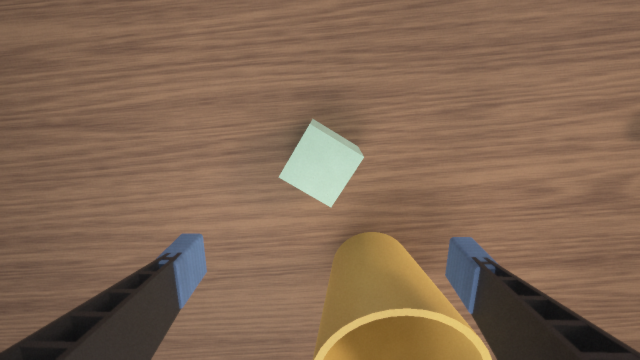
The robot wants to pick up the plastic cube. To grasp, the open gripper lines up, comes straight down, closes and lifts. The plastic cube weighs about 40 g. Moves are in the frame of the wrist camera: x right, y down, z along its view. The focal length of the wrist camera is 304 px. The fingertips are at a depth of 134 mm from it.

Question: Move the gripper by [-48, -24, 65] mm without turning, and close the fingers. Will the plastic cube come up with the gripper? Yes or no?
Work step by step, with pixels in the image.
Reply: Open fingertips: [168, 193] and [330, 194]
Their height above the table: 17 mm
Way in: a finger hits the plastic cube at [333, 189].
Answer: No

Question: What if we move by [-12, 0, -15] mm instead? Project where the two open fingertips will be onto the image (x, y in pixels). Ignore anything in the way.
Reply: [161, 262] and [432, 266]

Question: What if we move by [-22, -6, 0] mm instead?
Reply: [155, 239] and [396, 243]

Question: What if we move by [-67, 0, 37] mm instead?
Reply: [111, 237] and [299, 240]

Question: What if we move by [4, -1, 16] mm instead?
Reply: [224, 242] and [440, 245]

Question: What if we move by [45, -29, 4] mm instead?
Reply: [307, 187] and [543, 189]

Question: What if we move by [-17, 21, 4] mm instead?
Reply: [171, 298] and [405, 302]

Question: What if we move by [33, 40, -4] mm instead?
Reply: [279, 350] and [530, 355]

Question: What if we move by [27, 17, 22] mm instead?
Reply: [273, 276] and [481, 280]
